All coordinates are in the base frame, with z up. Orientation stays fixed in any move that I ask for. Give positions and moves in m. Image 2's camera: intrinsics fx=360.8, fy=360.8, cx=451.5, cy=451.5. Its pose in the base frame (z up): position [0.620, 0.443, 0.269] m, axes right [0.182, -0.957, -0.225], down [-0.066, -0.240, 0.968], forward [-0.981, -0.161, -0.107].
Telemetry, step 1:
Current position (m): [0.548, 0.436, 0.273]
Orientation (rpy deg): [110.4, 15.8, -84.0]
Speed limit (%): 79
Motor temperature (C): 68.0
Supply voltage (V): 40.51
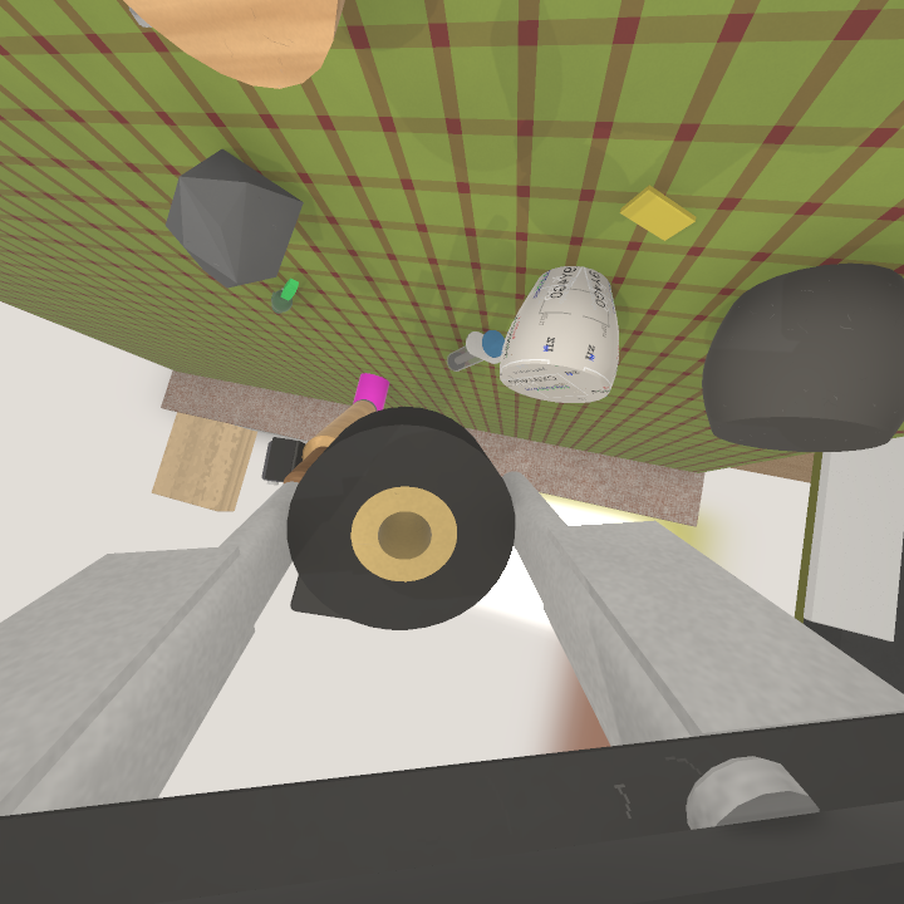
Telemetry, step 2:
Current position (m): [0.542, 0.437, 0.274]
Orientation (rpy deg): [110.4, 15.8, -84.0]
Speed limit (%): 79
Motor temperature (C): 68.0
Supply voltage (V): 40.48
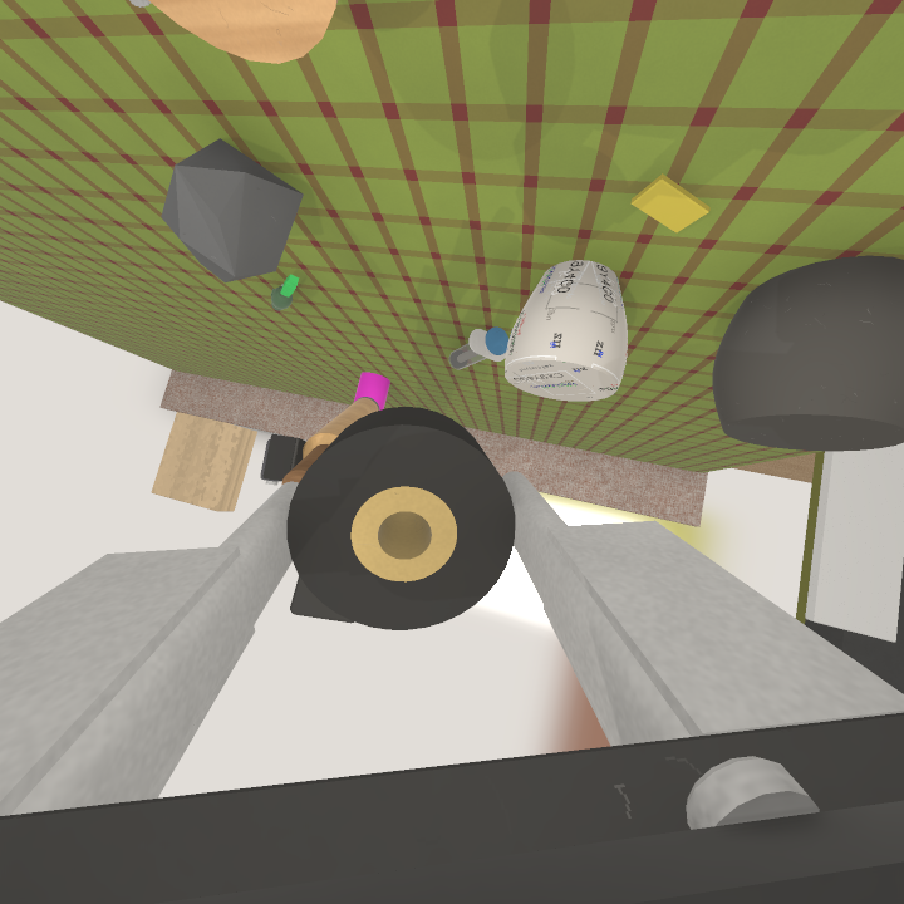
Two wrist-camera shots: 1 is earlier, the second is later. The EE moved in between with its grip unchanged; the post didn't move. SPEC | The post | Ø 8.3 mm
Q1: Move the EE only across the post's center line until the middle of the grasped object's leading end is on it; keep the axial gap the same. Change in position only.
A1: [-0.002, 0.025, 0.007]
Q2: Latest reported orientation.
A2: [110.4, 15.8, -84.0]
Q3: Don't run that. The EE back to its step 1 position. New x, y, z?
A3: [0.548, 0.436, 0.273]
